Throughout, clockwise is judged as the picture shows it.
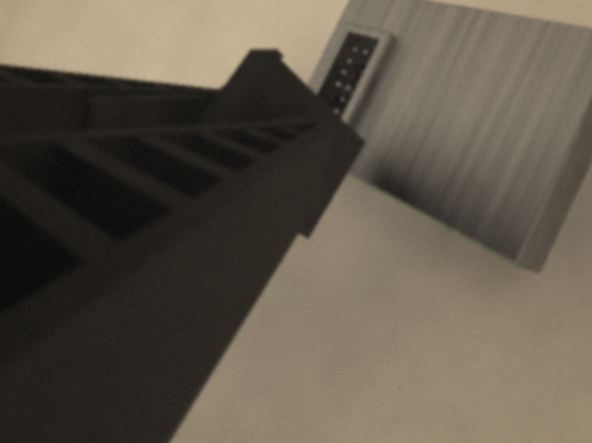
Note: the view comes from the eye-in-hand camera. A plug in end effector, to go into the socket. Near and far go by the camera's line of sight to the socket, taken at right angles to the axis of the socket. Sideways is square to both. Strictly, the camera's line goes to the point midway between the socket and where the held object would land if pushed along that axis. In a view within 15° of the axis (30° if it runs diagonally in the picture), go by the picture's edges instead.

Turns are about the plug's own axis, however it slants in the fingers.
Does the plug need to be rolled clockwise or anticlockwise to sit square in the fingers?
Anticlockwise
